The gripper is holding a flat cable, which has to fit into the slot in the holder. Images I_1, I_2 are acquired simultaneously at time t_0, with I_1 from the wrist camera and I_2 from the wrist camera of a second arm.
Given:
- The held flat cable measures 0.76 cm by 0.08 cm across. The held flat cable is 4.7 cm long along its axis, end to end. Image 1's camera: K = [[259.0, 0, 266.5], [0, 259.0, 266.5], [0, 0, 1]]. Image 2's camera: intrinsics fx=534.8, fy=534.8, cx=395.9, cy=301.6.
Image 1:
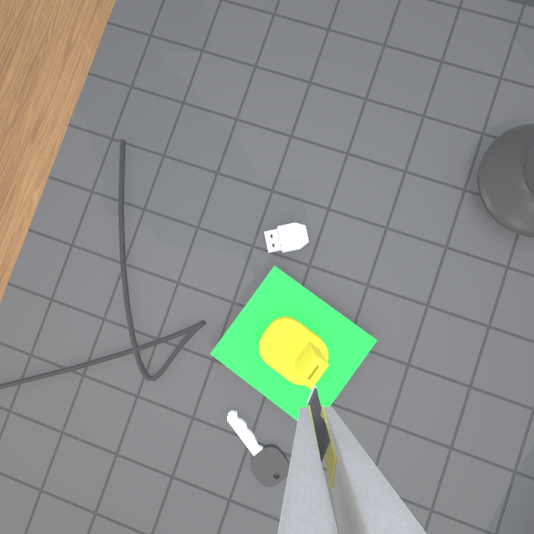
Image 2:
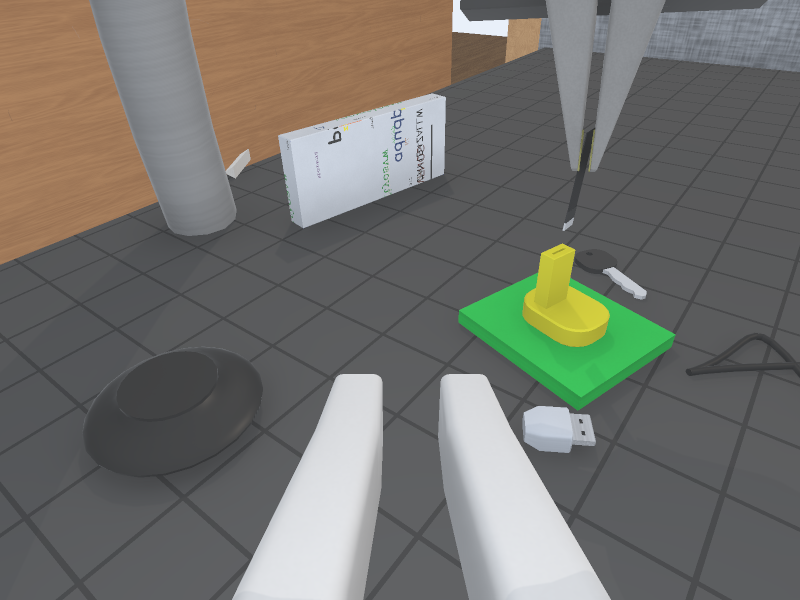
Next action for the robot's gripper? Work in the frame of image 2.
Swing the flat cable's rear end 3.2° left and 5.2° to the far side, pivoting on its tip. Roll it 11.5° clockwise, as seen from its rear end. Move the flat cable 2.3 mm left and 5.6 mm to the near side. Then guide it straight in.
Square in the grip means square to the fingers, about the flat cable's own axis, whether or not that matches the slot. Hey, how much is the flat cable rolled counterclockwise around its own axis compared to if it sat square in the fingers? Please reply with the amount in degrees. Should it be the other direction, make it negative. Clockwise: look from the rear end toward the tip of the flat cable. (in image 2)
-25.0
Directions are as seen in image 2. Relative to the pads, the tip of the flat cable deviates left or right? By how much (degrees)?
Left, 6.3°
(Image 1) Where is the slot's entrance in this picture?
(313, 372)
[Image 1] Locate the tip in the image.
(311, 393)
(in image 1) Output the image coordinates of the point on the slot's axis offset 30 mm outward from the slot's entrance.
(324, 402)
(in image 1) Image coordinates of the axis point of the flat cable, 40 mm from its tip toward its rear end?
(320, 440)
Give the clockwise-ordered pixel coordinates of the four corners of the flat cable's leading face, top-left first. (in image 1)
(314, 384), (315, 385), (308, 402), (307, 401)
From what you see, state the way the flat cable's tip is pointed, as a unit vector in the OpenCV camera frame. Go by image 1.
[0.10, 0.14, 0.98]
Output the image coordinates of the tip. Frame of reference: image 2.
(567, 227)
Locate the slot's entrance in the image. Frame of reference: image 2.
(558, 250)
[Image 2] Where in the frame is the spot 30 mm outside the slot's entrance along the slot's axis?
(568, 191)
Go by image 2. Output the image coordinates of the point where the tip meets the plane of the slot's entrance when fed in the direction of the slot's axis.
(564, 245)
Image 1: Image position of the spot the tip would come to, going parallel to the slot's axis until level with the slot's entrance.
(308, 384)
